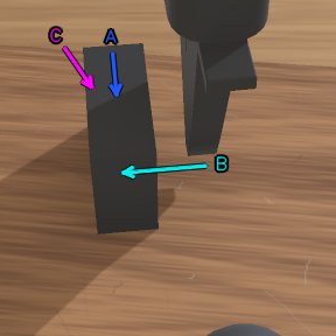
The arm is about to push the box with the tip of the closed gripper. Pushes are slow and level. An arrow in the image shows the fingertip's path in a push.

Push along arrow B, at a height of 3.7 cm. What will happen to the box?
It slides, and turns clockwise by about 25° (seen from above).
